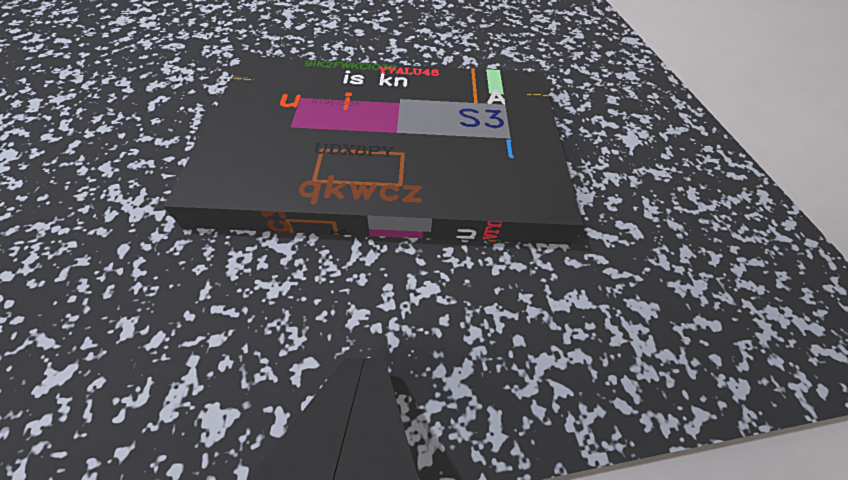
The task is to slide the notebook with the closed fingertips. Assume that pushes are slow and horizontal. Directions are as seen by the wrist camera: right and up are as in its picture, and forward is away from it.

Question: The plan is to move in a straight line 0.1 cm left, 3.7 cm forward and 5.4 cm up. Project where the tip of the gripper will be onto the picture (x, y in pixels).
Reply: [379, 181]

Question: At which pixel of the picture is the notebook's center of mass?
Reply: [387, 139]

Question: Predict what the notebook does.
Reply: It slides along with almost no turn.

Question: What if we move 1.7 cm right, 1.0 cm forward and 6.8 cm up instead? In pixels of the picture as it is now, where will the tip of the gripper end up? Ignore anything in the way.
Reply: [431, 117]
